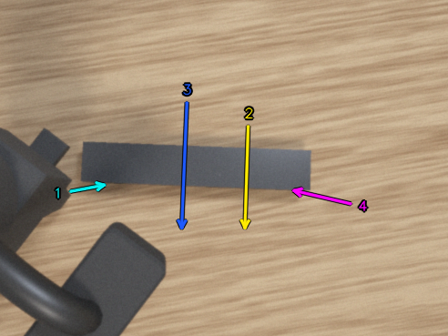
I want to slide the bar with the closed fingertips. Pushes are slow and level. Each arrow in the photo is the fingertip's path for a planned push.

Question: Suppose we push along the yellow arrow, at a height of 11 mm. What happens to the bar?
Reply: It slides, and turns clockwise by about 40° (seen from above).
